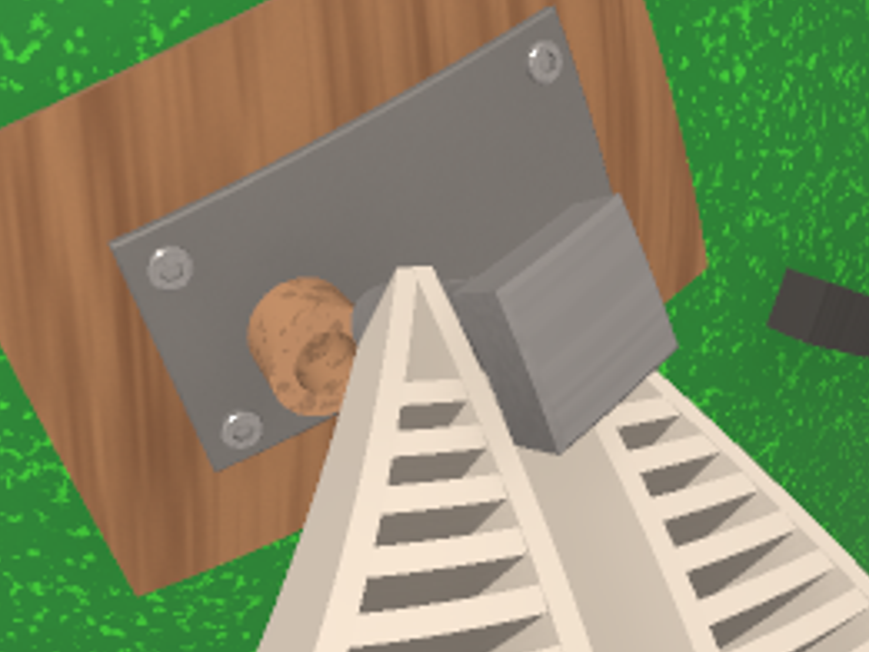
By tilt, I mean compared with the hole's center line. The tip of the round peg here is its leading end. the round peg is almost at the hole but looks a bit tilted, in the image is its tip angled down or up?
its tip is angled down.

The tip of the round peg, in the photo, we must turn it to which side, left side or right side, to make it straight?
right

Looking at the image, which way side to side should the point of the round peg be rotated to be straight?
Right

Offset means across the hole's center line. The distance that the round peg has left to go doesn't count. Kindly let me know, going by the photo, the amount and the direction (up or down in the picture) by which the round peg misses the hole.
Up, 10 mm
